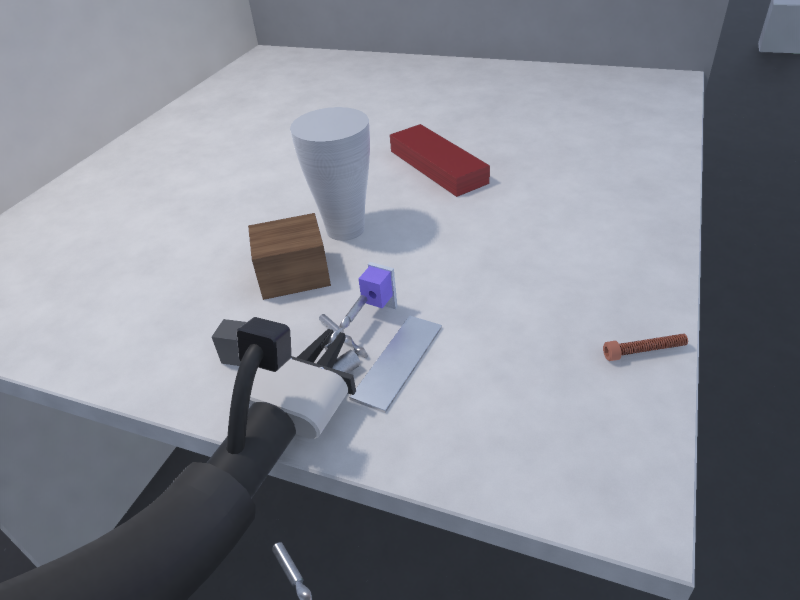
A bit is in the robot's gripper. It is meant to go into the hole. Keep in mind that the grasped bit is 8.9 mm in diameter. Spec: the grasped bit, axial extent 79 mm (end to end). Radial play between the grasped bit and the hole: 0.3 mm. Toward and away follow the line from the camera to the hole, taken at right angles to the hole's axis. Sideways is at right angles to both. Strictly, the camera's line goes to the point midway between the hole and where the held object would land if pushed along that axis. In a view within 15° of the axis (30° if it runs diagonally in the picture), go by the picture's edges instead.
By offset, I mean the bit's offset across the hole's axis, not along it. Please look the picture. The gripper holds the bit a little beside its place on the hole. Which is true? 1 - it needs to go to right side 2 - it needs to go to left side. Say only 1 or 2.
1
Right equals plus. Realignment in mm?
5 mm
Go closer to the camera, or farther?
Closer.
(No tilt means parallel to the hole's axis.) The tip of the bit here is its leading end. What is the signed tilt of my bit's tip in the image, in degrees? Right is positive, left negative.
-3°
